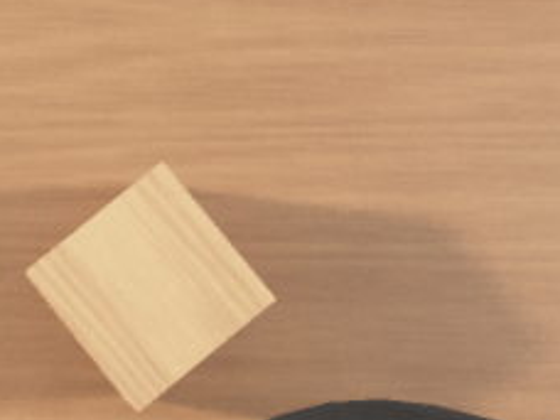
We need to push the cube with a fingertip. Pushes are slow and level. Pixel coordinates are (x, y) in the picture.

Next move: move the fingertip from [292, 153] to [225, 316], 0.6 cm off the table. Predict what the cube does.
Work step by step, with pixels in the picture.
In the picture, it goes mostly down.
The center of mass is at [140, 287]. Projected to the push's height, it's at [135, 288].
The push's line passes right of the center of mass.
Pushing down, right of the center of mass, turns it clockwise.
Answer: It slides, and turns clockwise by about 25° (seen from above).
